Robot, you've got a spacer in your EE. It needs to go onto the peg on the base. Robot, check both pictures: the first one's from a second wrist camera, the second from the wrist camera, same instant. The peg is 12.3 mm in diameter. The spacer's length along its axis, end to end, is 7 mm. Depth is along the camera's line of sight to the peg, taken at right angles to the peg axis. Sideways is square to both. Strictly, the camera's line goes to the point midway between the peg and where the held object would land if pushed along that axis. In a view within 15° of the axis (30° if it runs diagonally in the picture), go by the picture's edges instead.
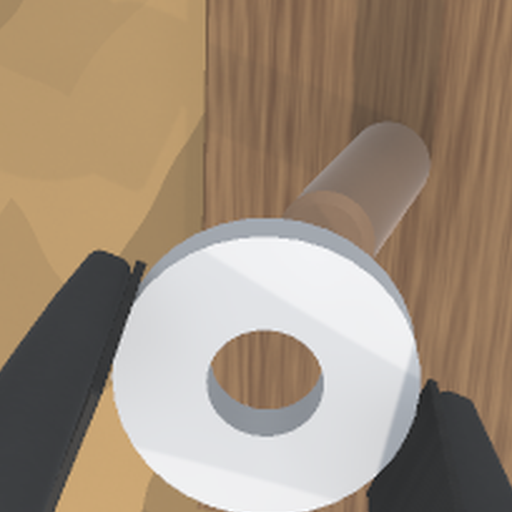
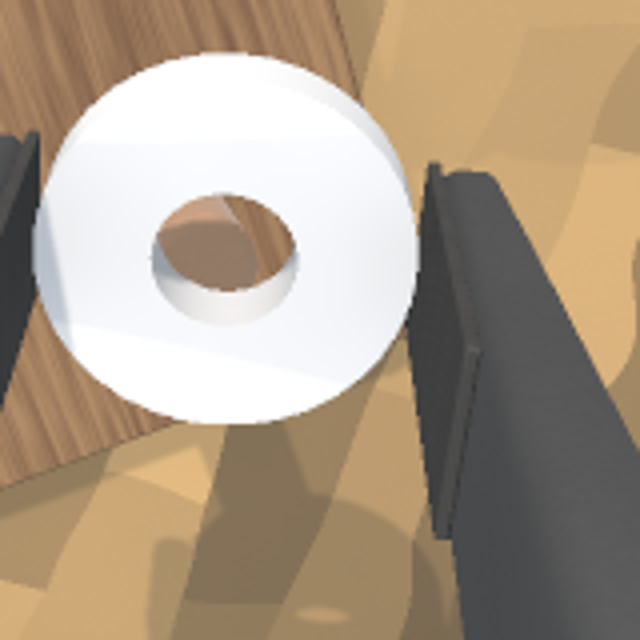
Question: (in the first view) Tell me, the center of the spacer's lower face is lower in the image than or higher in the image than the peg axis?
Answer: Lower
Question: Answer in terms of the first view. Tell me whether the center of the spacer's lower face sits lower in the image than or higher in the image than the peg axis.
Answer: Lower
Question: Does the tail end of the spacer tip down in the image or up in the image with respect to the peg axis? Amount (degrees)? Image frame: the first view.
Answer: 0.0°
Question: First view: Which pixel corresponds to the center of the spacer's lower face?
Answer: [266, 359]
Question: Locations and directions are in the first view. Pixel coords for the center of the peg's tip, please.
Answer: [323, 242]
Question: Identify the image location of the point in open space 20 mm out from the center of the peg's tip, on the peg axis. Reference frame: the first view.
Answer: [276, 299]
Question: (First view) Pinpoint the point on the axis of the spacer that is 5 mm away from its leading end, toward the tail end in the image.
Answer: [265, 377]
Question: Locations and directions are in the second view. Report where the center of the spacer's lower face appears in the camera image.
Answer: [226, 228]
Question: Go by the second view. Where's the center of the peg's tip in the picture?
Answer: [202, 274]
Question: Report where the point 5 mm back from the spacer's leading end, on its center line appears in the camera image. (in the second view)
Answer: [224, 252]
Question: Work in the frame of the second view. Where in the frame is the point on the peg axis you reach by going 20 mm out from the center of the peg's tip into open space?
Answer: [246, 353]
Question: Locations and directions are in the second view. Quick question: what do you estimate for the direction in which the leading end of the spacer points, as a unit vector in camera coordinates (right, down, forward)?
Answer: [0.06, -0.45, 0.89]
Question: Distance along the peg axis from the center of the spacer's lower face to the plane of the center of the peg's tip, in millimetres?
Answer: 14 mm
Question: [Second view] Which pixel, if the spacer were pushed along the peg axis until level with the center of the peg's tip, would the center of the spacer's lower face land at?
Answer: [196, 181]
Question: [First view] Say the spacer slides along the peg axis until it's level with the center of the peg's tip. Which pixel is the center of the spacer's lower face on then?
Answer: [300, 315]
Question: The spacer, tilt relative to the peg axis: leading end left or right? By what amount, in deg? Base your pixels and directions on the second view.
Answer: Right, 15.1°
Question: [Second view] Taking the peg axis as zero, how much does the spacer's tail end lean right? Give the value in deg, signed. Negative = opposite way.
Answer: -15.1
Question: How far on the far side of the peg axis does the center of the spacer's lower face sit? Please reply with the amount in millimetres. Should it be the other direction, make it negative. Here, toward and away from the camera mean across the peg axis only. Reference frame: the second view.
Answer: -9
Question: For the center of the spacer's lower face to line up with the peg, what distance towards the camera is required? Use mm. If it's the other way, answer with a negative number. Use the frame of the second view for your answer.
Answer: -9
